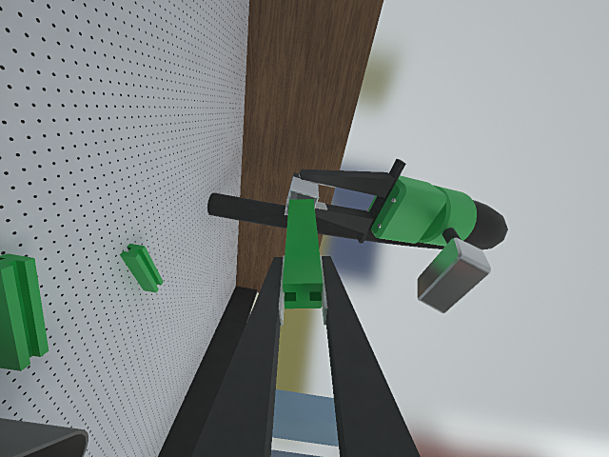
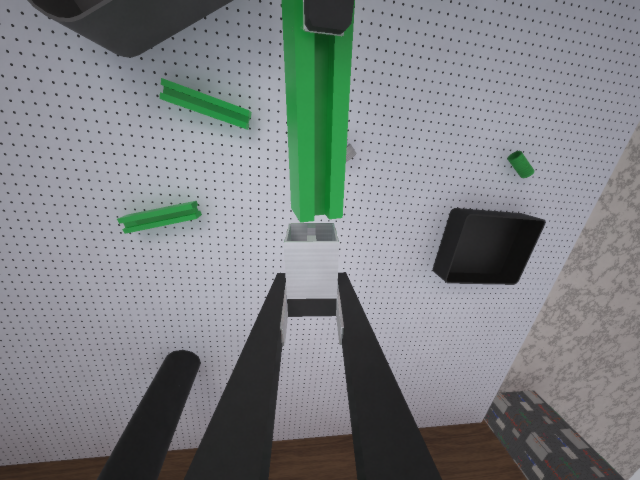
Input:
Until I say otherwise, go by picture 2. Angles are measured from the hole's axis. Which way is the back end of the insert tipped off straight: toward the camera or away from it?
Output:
The back end is tipped toward the camera.
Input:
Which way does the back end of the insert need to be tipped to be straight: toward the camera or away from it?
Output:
The back end needs to be tipped away from the camera.
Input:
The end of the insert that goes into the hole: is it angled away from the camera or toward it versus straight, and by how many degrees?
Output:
Away from the camera, 2°
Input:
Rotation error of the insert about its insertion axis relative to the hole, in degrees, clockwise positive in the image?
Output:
-16
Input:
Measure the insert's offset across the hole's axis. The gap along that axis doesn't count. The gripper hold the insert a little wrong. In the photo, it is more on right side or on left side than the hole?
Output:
Right side
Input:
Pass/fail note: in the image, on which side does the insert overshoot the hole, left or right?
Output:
Right
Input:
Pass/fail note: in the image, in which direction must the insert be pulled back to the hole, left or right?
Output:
Left
